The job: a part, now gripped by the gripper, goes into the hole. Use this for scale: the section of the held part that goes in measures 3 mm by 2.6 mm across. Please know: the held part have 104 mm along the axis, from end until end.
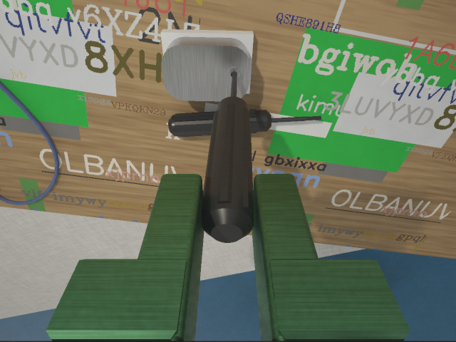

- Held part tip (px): [234, 76]
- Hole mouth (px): [234, 74]
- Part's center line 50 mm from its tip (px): [232, 127]
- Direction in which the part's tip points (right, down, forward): [0.04, -0.67, 0.74]
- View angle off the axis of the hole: 20°
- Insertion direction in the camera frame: [0.00, -0.61, 0.79]
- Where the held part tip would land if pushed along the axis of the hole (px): [234, 75]
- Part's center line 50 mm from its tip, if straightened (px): [236, 119]
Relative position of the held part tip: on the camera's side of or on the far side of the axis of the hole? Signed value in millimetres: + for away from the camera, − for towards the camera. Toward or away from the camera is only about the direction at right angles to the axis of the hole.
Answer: +0.7
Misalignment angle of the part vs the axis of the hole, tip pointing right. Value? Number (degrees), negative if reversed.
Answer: +2
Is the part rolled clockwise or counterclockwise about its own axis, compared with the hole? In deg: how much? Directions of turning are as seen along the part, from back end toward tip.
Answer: Hard to tell from this view: somewhere between 17° clockwise and 26° counterclockwise. A closer look or another angle would help.
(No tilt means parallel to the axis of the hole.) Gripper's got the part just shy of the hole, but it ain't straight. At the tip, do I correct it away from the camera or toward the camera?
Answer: Away
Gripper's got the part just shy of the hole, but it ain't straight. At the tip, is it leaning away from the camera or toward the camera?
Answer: Toward
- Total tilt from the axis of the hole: 5°
